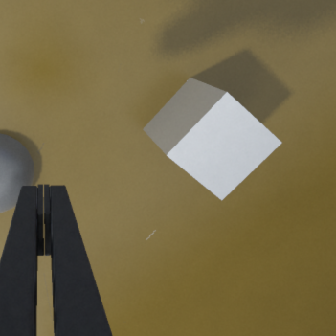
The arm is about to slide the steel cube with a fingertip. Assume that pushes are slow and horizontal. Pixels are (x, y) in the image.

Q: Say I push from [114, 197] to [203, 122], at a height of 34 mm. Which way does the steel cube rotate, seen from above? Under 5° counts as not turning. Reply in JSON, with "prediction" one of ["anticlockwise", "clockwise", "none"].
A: {"prediction": "clockwise"}
